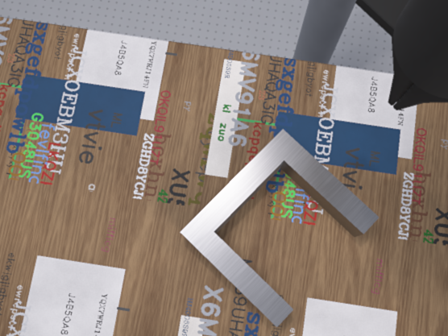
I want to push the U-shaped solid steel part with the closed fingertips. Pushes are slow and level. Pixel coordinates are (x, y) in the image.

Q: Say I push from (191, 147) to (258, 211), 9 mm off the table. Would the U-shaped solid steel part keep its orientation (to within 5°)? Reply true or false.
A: true
